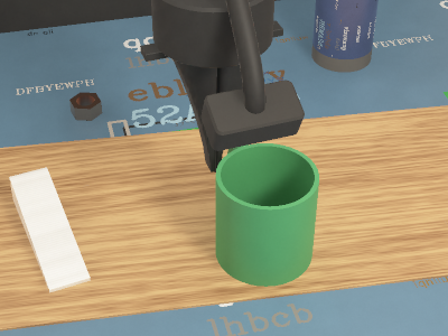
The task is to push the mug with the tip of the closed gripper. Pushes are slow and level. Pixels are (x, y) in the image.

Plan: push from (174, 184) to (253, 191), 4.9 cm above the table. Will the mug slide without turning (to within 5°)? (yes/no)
no
